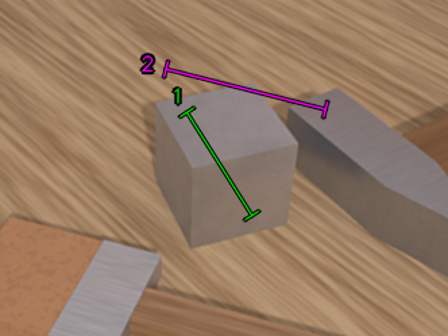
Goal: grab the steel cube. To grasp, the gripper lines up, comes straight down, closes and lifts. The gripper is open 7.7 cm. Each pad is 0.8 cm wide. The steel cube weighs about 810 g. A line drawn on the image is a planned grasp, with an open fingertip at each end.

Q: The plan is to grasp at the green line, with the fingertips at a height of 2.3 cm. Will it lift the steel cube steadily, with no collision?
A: Yes
